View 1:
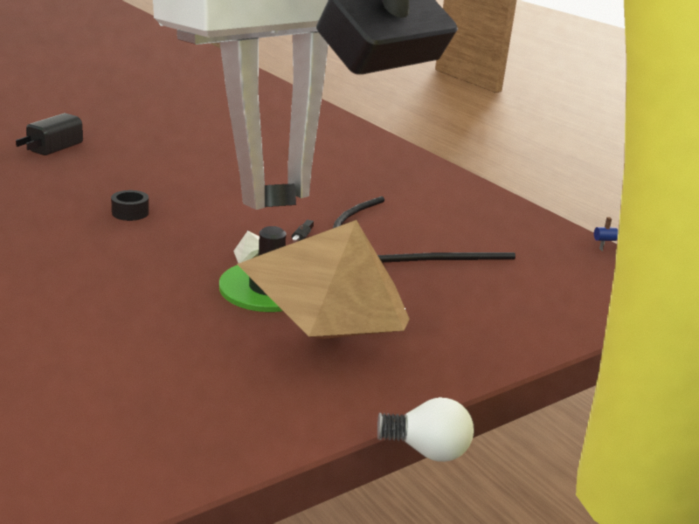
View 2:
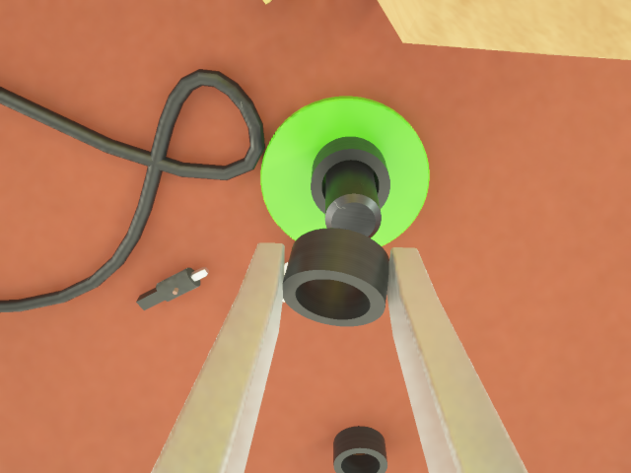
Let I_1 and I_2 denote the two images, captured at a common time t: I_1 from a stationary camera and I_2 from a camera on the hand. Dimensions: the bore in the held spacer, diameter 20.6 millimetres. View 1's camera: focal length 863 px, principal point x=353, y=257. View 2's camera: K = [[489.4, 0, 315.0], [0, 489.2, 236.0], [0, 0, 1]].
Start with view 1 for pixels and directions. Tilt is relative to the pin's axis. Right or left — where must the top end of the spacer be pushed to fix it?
It must be pushed to the right.

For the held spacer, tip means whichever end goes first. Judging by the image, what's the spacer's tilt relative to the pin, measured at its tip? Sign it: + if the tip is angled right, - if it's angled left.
7°

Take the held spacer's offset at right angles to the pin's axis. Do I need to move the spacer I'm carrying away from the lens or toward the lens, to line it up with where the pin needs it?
I need to move it toward the lens.

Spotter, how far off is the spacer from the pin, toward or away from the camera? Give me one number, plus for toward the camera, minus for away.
-6.1 mm

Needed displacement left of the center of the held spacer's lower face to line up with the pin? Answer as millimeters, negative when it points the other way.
0.4

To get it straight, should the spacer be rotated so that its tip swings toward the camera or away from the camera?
Away from the camera
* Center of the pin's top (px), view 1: x=272, y=230
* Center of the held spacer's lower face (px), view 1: x=274, y=206
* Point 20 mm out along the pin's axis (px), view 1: x=274, y=202
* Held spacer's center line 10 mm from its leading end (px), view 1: x=273, y=191
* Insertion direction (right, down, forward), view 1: [-0.08, 0.89, 0.44]
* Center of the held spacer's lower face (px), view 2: x=340, y=259
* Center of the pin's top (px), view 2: x=353, y=222
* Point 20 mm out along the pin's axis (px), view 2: x=356, y=256
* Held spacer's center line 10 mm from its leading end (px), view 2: x=334, y=288
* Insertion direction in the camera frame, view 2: [0.03, -0.49, 0.87]
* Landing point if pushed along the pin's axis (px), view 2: x=339, y=234
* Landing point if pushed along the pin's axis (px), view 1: x=273, y=226
